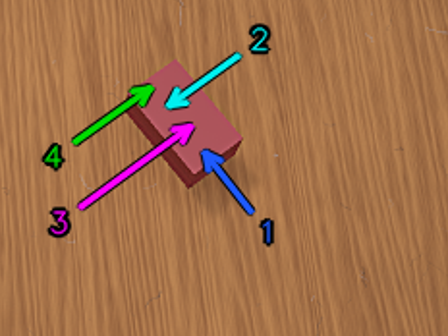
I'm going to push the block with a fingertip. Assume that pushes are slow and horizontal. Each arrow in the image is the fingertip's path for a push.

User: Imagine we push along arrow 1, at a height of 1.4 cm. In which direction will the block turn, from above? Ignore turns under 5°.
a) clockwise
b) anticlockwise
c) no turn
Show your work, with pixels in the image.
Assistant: The push goes from [250, 211] to [205, 153].
In the image, it goes mostly up.
The center of mass is at [182, 124].
The push's line passes through the center of mass.
Pushing up, through the center of mass, slides it with almost no turn.
Answer: c
